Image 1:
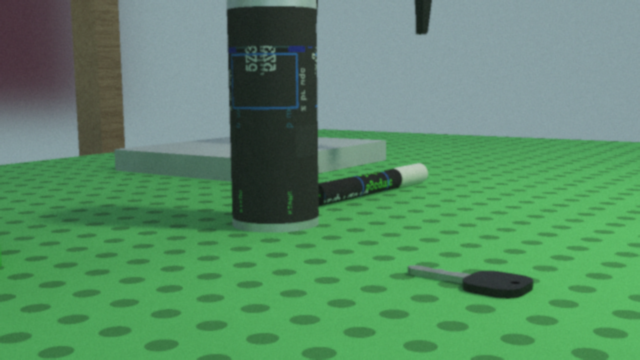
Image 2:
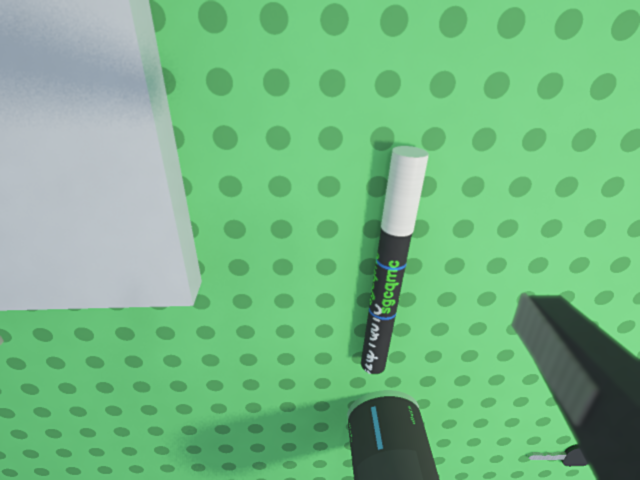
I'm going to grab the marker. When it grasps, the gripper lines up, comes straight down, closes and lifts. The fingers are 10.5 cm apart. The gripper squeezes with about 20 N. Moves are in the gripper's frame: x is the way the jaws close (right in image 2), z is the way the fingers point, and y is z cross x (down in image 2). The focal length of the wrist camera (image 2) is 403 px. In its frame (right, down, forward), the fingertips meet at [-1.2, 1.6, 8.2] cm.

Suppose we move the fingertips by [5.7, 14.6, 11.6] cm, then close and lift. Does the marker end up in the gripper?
Yes
